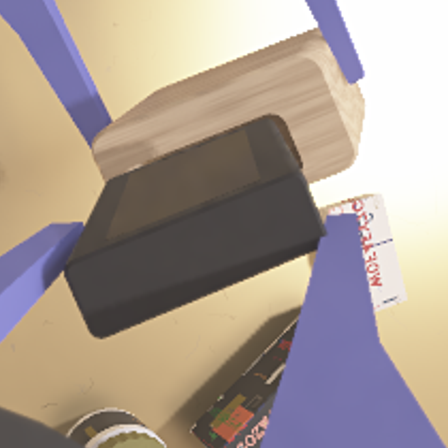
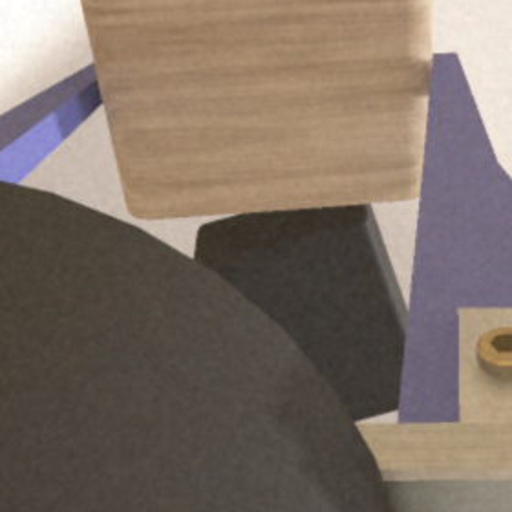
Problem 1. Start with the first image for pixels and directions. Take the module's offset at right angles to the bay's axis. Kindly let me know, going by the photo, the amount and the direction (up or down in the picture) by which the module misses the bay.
Up, 5 mm

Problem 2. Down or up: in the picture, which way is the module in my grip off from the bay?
up

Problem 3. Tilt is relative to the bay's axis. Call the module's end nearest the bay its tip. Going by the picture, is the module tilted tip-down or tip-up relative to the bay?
tip-down

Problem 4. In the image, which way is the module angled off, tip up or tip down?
Tip down

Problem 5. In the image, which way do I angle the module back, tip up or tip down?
Tip up

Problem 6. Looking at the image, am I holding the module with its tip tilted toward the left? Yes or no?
Yes

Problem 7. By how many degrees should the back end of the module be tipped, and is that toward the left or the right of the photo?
12°, toward the left.

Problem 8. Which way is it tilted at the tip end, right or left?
left

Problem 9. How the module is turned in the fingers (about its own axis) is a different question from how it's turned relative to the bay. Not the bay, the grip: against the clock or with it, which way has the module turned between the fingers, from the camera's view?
against

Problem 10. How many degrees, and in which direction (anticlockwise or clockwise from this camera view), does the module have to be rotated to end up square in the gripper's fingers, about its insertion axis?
18°, clockwise

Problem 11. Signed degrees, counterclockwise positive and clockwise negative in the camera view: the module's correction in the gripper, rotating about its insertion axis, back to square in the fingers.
-18°

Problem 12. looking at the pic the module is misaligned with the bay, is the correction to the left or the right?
to the left

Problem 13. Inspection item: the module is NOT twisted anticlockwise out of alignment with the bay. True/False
True

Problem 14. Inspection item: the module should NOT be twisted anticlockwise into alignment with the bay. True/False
False
